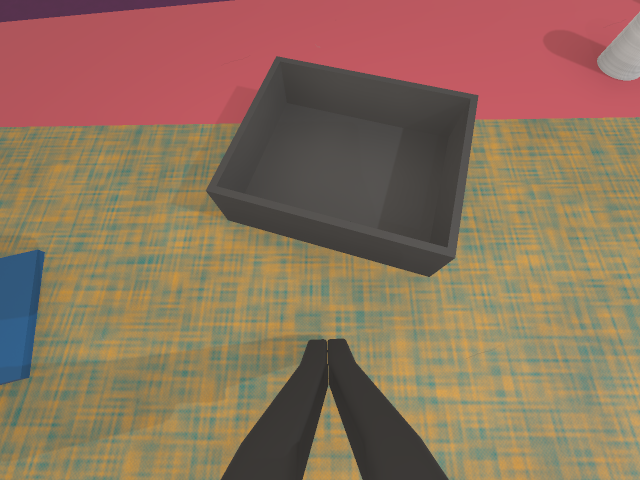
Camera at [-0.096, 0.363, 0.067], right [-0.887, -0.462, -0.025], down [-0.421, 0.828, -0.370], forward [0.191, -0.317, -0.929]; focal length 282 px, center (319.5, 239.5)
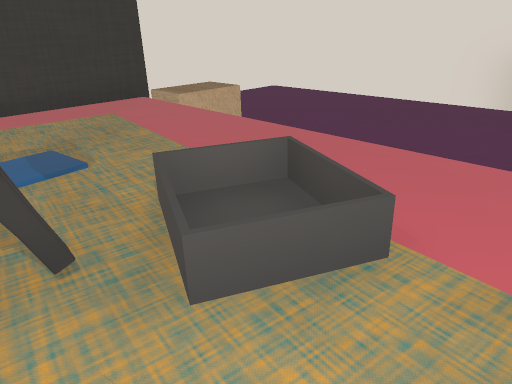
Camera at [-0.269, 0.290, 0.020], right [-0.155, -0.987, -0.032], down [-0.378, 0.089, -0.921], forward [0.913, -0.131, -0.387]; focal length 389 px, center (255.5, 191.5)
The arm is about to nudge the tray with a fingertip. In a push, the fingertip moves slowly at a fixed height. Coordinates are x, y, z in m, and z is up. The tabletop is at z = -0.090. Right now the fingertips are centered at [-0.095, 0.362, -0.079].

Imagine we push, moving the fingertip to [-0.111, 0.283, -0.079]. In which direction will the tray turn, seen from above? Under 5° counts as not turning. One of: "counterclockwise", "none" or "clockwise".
counterclockwise
